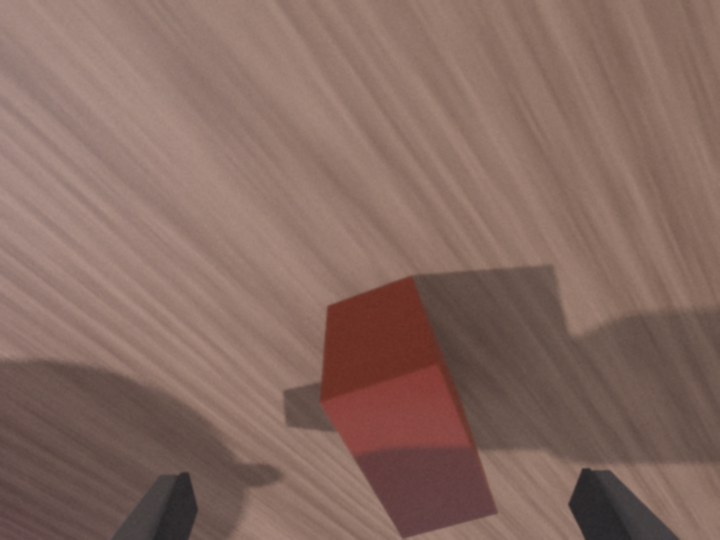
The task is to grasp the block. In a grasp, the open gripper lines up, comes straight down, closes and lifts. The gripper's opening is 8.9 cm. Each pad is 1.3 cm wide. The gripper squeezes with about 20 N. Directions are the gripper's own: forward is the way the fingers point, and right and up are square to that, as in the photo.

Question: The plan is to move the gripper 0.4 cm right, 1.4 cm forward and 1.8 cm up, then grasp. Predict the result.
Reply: It's held firmly, and lifts cleanly.
